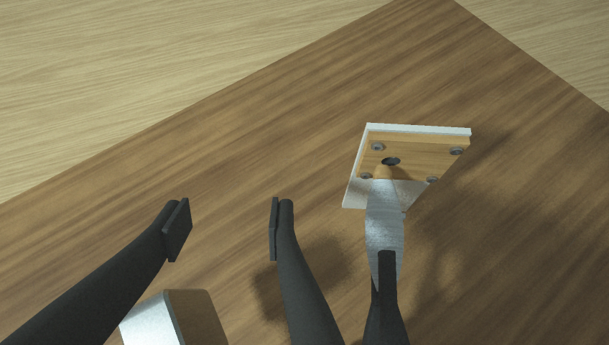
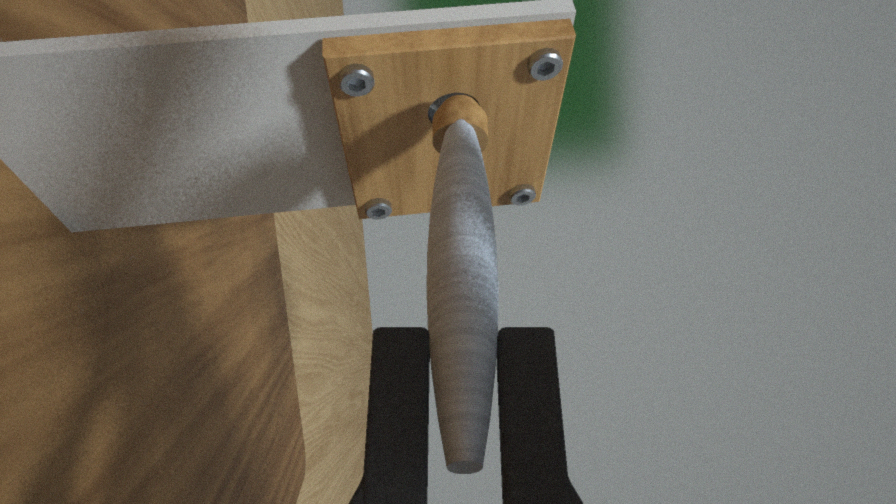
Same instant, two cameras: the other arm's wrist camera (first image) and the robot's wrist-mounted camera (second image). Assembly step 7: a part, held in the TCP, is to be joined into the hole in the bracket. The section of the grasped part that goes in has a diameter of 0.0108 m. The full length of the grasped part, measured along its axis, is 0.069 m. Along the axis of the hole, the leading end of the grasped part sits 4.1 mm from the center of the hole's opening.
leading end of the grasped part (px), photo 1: (382, 166)
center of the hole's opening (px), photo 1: (390, 161)
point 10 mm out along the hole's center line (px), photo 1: (391, 176)
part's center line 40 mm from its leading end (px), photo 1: (384, 234)
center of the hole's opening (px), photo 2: (454, 112)
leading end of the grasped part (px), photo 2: (459, 107)
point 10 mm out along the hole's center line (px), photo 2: (460, 148)
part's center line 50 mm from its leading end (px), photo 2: (463, 340)
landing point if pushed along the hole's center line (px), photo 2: (457, 93)
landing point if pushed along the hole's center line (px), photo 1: (382, 160)
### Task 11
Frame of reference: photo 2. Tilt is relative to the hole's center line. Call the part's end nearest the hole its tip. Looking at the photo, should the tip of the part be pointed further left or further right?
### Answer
It should be pointed further left.
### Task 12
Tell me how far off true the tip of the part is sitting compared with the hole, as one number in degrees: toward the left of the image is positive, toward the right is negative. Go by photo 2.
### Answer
-7°
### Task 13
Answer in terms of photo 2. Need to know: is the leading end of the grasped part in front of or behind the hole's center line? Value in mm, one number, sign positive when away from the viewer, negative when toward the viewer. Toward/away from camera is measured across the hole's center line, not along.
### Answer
-5
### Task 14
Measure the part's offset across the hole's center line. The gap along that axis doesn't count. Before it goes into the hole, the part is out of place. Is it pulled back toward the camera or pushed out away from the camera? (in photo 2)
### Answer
Pulled back
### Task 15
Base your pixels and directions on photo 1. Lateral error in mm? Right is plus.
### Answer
-5 mm
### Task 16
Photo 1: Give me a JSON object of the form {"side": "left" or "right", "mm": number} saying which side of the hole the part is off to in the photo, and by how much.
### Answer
{"side": "left", "mm": 5}
